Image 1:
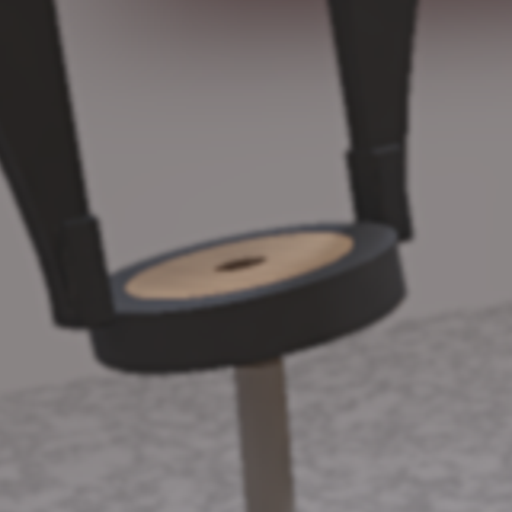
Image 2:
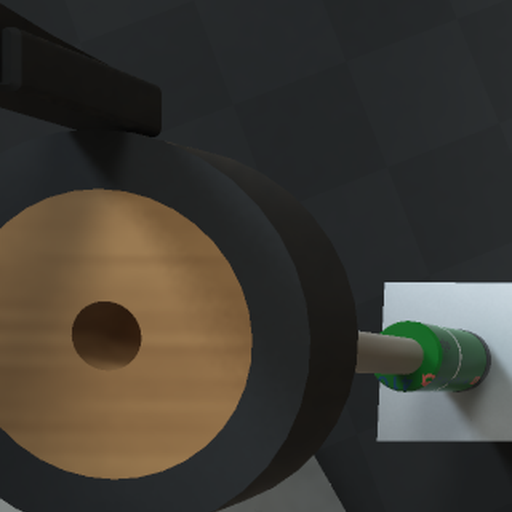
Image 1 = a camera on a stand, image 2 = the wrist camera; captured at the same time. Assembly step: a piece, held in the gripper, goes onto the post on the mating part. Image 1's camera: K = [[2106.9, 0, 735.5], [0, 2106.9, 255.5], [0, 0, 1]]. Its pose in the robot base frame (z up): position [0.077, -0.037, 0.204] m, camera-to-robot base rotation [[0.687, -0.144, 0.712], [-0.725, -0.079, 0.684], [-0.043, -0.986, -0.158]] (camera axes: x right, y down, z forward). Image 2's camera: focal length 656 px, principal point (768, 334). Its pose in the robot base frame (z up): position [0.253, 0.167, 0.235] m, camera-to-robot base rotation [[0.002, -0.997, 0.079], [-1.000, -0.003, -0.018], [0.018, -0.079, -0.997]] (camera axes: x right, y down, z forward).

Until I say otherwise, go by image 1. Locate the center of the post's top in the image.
(258, 362)
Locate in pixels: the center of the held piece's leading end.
(253, 325)
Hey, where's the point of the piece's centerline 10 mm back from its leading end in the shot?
(240, 265)
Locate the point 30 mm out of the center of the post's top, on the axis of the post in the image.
(243, 173)
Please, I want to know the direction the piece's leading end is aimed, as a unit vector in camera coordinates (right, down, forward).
[0.15, 0.96, 0.24]
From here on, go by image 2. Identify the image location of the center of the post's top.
(228, 340)
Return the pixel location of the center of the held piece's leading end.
(181, 331)
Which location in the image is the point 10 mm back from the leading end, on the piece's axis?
(107, 335)
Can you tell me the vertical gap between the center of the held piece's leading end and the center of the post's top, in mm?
5.6 mm
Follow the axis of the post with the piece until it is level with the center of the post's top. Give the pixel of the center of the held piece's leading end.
(215, 334)
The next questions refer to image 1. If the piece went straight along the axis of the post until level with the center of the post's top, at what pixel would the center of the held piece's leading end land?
(256, 360)
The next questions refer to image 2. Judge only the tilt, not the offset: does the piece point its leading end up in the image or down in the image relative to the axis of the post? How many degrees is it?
Up, 8°
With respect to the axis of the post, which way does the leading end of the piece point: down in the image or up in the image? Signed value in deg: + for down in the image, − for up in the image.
-8
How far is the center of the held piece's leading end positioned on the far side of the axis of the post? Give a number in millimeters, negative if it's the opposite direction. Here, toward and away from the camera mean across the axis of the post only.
2.0
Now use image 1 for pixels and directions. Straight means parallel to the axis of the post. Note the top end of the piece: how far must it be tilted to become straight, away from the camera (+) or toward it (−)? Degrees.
3°
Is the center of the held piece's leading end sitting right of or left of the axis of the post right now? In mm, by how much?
Left, 0.3 mm
